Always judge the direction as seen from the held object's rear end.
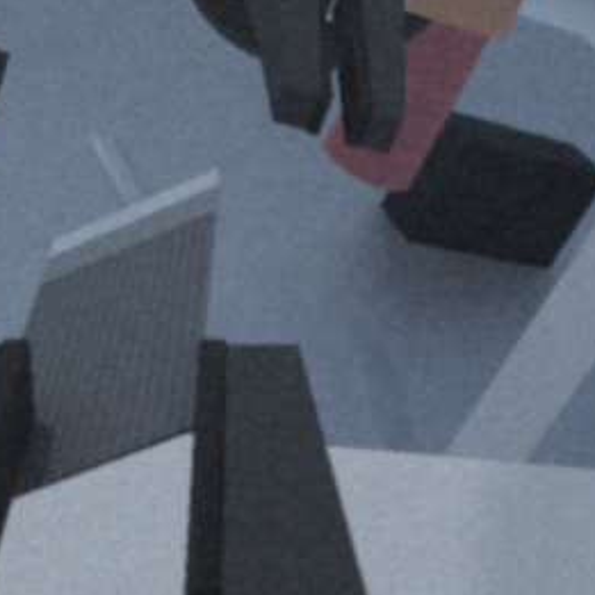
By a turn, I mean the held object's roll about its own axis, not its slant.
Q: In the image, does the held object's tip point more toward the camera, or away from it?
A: away
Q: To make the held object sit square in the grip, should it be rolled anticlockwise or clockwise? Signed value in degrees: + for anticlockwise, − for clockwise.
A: -27
